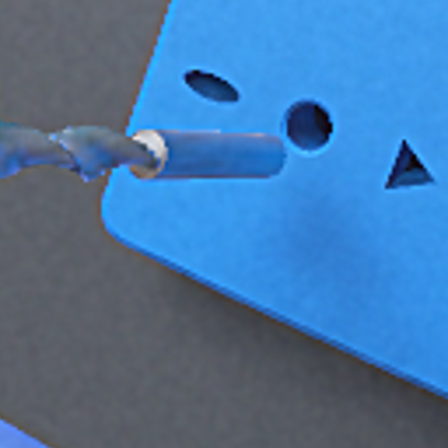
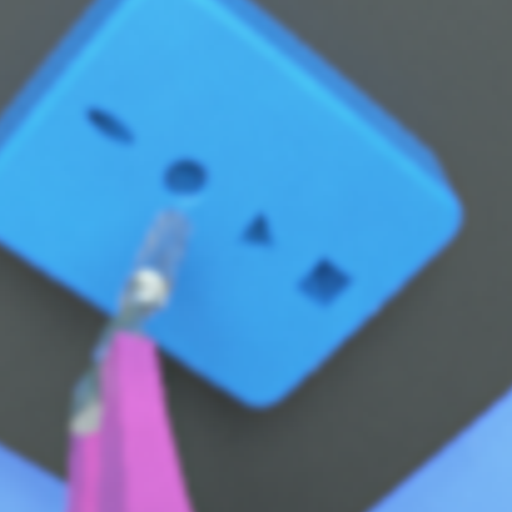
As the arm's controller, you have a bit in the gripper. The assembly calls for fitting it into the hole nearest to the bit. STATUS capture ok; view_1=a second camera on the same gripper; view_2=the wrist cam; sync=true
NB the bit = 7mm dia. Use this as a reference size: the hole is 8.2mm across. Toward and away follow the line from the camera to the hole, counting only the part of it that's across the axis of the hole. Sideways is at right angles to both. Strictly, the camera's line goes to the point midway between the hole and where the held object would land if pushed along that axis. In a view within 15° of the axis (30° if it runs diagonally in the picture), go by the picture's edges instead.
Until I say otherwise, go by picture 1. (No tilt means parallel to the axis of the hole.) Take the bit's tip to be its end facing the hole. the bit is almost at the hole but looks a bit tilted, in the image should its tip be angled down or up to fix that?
its tip should be angled up.
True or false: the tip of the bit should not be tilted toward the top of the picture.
False
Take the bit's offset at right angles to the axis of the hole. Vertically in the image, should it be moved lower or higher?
Higher
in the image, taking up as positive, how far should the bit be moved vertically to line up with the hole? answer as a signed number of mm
+1.3 mm
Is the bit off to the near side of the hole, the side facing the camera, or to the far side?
far
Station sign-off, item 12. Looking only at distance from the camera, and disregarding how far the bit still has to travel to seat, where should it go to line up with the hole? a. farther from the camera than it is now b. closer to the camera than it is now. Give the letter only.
b
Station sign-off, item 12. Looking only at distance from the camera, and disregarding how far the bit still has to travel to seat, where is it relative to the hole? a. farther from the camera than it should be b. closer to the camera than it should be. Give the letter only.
a
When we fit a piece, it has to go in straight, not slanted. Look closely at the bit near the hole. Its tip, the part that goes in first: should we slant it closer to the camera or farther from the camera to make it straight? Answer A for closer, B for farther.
B
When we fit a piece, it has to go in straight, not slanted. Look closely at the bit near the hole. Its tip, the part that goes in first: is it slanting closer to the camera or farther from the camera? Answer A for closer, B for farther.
A
